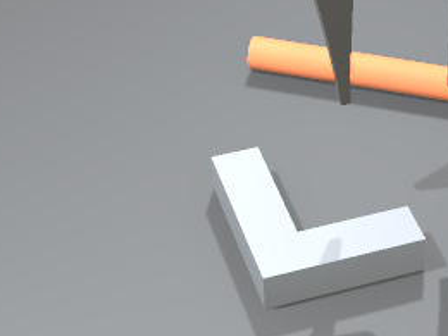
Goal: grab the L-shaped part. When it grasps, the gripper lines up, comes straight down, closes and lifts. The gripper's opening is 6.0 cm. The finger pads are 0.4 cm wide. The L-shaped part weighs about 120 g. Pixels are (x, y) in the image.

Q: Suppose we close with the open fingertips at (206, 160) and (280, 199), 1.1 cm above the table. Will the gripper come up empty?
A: Yes.
